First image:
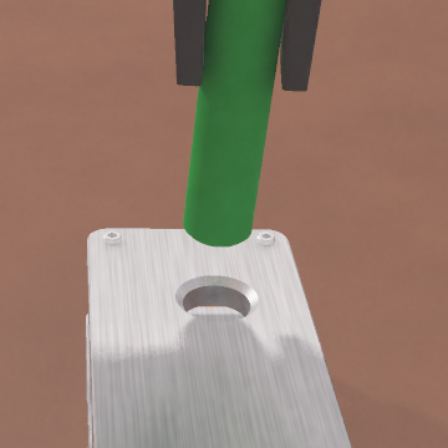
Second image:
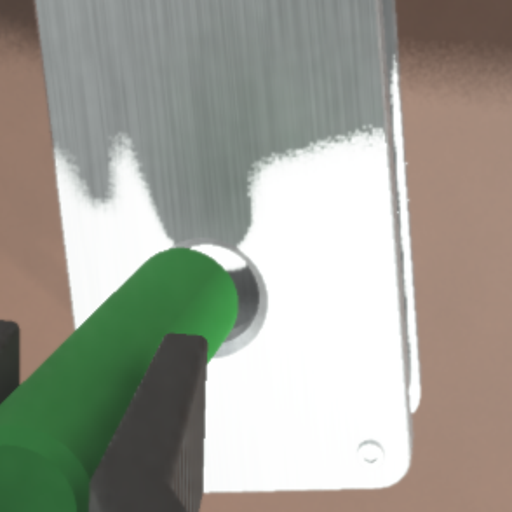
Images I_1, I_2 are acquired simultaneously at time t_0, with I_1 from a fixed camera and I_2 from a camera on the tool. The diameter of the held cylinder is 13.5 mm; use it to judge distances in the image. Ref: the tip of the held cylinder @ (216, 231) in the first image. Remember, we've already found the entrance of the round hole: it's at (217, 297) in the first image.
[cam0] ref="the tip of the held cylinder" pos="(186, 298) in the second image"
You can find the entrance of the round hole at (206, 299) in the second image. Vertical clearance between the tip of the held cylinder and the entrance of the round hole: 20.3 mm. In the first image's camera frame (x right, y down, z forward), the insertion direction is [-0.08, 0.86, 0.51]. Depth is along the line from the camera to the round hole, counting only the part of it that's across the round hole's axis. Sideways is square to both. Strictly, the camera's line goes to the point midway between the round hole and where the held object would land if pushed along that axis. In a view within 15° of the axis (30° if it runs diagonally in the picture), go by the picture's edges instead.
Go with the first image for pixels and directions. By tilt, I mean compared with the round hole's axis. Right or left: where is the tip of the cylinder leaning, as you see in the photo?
left
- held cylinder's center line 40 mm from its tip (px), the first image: (242, 41)
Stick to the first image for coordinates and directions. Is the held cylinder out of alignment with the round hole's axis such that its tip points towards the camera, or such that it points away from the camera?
away
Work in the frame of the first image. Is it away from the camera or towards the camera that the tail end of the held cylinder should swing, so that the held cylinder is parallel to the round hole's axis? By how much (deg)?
away, 1.7 deg
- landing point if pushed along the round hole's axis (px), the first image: (209, 317)
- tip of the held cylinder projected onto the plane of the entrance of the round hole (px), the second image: (217, 247)
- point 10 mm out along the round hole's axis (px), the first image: (220, 257)
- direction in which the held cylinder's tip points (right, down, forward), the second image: [0.13, -0.18, 0.97]
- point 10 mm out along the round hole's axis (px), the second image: (190, 325)
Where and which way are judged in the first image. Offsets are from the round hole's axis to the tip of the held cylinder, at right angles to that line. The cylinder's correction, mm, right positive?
1.2 mm
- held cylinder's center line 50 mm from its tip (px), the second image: (40, 473)
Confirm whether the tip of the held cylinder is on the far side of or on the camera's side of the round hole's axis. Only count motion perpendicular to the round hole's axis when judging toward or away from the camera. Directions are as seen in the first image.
camera's side
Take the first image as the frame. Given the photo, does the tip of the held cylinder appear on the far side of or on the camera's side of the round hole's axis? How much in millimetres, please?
camera's side, 7.5 mm
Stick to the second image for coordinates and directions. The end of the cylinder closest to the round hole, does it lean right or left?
It leans right.
